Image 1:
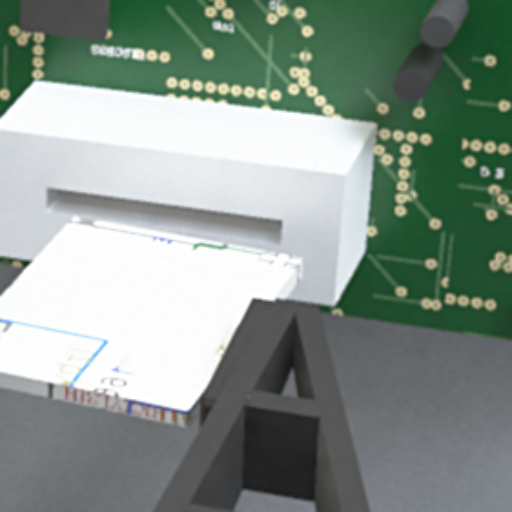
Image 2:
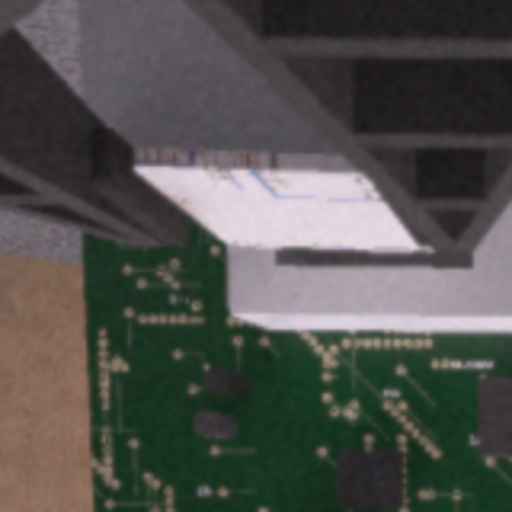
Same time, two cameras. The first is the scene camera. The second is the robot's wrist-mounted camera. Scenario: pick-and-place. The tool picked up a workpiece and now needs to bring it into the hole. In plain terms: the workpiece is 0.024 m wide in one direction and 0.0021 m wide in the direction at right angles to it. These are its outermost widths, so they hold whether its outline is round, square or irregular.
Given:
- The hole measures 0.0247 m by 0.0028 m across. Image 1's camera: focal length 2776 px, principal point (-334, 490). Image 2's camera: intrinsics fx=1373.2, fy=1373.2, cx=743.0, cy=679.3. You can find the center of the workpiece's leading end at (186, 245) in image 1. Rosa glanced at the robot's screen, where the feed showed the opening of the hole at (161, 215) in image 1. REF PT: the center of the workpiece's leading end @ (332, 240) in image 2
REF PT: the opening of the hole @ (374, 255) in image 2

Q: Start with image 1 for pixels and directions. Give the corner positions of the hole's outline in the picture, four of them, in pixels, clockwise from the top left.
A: (46, 187), (282, 220), (280, 245), (45, 211)

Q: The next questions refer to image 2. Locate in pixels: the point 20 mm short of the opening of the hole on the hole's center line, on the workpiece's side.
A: (324, 221)

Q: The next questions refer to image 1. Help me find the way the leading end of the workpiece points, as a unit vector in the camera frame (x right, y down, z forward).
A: [0.49, -0.49, 0.72]

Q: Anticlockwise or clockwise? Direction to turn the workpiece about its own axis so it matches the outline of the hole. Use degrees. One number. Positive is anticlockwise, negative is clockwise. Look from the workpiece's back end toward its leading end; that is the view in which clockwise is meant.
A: 0

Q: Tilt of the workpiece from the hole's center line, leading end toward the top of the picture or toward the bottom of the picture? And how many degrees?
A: Up, 3 degrees

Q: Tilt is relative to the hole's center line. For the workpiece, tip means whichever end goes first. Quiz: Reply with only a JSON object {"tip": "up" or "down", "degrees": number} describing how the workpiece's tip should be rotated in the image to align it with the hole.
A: {"tip": "down", "degrees": 3}

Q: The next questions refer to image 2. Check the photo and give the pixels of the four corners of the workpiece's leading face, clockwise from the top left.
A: (230, 229), (433, 234), (433, 252), (231, 246)

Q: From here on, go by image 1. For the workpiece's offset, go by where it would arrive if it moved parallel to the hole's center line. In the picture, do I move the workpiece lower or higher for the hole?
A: Move it higher in the picture.

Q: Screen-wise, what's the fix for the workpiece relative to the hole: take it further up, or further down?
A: Take it further up on the screen.

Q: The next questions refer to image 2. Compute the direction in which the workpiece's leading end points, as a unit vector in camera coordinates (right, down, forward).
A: [-0.07, -0.07, 0.99]

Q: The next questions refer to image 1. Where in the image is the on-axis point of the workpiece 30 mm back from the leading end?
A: (72, 382)

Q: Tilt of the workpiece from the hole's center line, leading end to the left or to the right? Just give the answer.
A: Right

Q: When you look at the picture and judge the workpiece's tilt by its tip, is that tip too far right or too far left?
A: The tip is too far right.

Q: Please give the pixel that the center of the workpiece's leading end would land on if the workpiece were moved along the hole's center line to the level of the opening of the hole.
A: (198, 229)

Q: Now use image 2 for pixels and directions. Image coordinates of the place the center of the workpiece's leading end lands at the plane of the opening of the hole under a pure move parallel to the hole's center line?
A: (343, 247)

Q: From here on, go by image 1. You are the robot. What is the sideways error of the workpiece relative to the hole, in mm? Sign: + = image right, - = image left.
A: +3.9 mm

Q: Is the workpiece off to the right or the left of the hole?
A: It's off to the right.
